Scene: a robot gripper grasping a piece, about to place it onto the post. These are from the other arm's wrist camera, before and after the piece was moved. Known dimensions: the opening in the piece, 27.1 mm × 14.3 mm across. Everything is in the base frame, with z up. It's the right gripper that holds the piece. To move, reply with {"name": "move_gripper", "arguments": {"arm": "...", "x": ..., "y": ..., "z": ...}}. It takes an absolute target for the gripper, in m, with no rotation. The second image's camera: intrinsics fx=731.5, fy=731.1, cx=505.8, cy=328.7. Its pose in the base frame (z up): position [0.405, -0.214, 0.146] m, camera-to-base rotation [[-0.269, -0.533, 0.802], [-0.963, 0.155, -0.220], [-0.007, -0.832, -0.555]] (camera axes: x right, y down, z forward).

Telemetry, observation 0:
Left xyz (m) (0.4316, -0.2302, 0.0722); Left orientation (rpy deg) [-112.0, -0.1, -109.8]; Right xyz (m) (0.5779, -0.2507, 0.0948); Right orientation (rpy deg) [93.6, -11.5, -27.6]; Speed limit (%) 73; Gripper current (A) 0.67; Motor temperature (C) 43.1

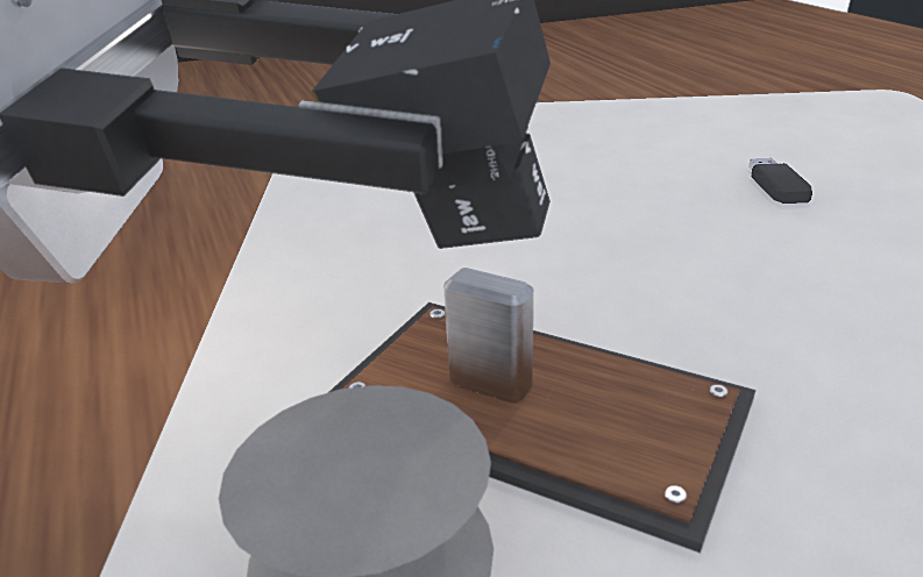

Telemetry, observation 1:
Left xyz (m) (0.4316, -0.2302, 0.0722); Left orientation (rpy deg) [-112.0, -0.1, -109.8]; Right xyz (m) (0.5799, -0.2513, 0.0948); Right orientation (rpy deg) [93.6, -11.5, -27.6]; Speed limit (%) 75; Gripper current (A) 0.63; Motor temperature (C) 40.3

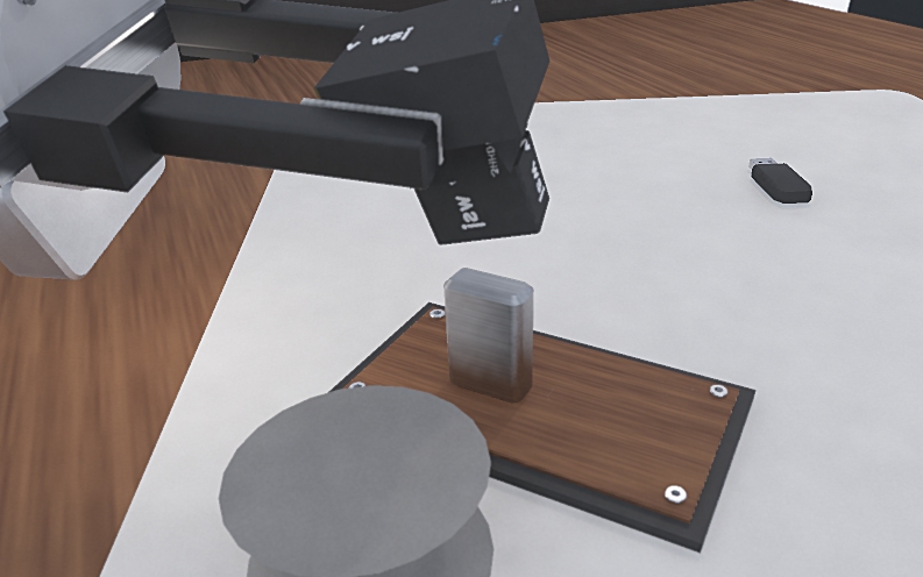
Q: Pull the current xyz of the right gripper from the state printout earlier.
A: (0.5799, -0.2513, 0.0948)

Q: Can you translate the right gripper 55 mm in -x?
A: {"name": "move_gripper", "arguments": {"arm": "right", "x": 0.5249, "y": -0.2513, "z": 0.0948}}
